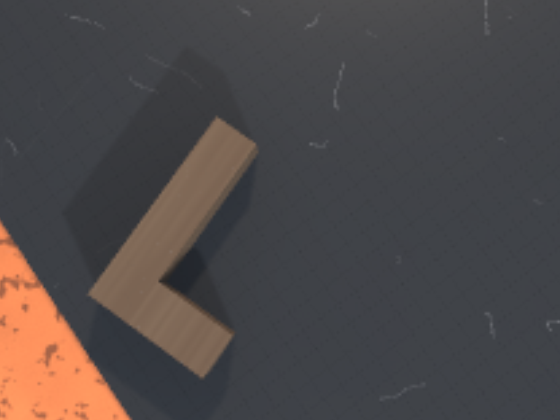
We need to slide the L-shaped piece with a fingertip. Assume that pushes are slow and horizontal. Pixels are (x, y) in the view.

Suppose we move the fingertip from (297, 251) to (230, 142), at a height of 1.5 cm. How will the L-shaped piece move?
It slides, and turns counterclockwise by about 15° (seen from above).
